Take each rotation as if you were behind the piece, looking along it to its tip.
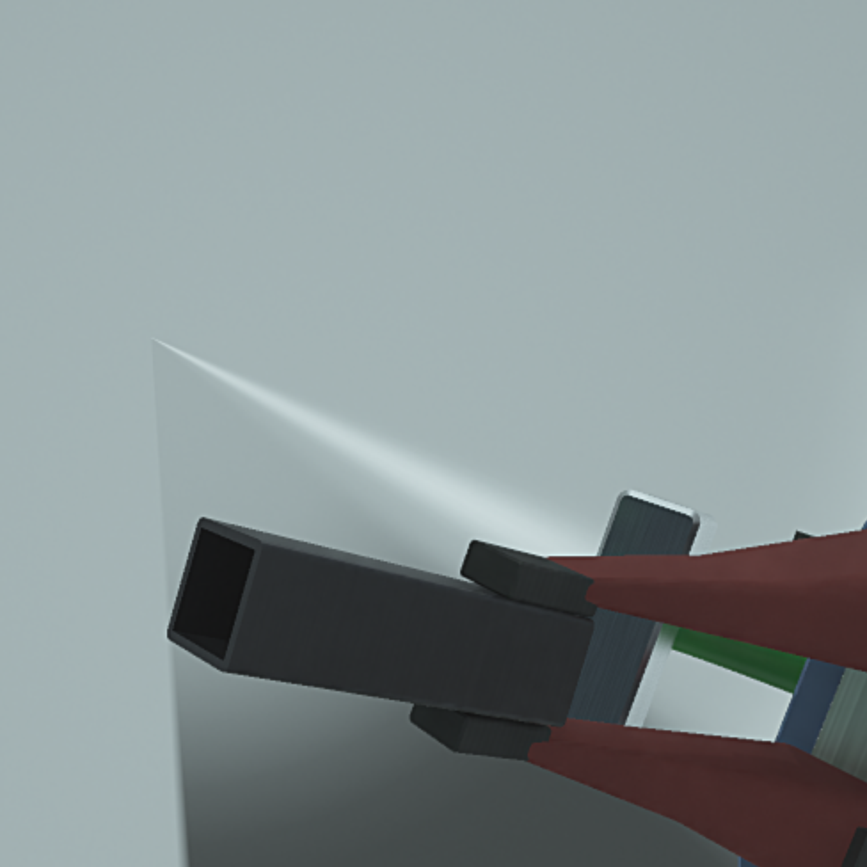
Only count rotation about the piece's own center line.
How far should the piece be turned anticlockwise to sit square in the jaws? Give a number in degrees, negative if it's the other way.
+5
